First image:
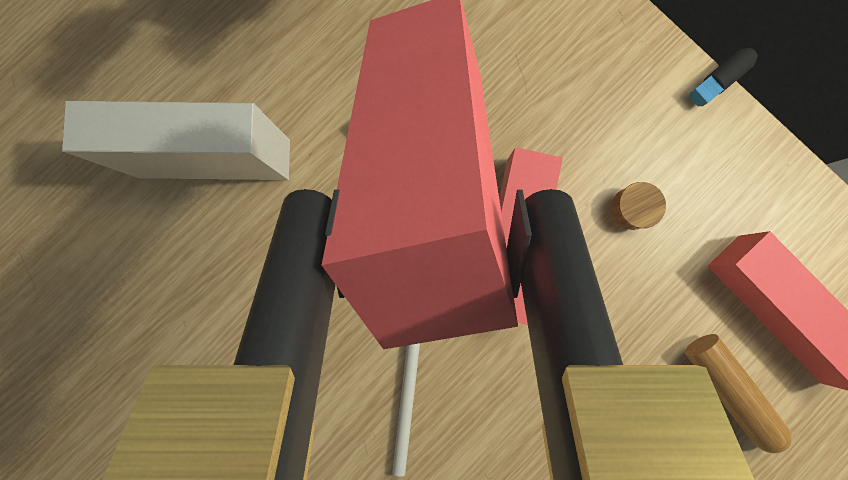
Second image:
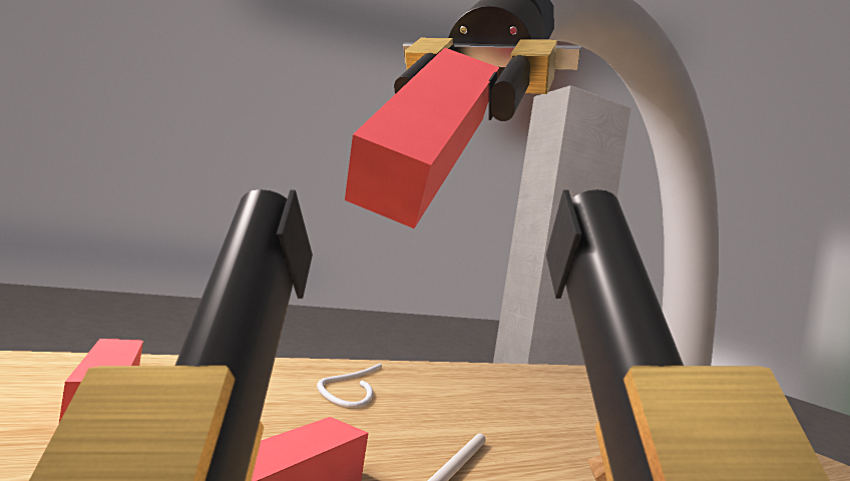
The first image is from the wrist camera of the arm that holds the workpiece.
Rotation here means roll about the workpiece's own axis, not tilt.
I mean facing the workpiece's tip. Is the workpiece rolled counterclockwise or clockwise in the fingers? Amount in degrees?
clockwise, 18°
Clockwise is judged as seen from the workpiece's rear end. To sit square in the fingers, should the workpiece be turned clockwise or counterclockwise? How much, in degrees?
clockwise, 18°
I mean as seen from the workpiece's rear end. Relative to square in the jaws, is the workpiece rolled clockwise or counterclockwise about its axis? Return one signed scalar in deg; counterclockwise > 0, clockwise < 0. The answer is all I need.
18
